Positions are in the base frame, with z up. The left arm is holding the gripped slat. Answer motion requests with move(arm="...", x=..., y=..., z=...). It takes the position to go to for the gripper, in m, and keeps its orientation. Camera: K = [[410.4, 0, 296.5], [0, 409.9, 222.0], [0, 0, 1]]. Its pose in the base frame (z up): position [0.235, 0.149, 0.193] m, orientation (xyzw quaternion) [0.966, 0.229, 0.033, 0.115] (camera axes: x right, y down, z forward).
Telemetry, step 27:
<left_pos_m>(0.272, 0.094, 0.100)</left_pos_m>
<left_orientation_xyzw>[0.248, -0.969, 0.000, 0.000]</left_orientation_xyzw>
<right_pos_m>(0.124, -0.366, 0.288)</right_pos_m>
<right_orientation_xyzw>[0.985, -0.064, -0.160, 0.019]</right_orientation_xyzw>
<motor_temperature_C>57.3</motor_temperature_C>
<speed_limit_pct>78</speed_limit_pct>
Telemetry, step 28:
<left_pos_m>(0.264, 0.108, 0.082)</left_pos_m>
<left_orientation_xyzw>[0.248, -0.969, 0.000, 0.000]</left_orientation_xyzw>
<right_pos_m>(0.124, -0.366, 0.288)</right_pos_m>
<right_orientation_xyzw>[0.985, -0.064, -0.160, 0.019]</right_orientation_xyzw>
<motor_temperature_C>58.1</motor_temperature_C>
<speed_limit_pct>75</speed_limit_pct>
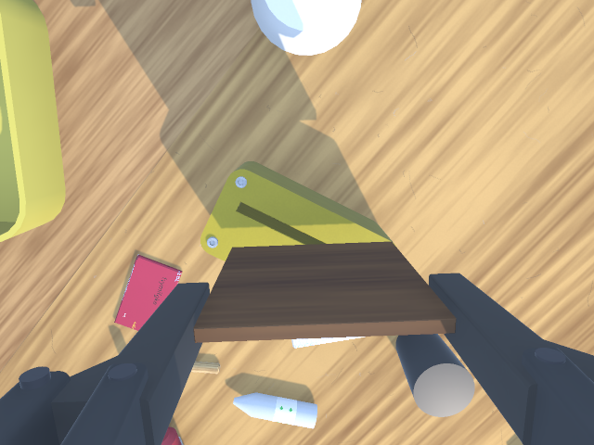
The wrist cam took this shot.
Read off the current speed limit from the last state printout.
75%
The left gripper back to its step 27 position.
move(arm="left", x=0.272, y=0.094, z=0.100)
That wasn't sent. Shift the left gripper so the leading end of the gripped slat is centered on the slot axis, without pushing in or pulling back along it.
move(arm="left", x=0.262, y=0.108, z=0.082)
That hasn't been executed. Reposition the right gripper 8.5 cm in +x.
move(arm="right", x=0.209, y=-0.366, z=0.288)
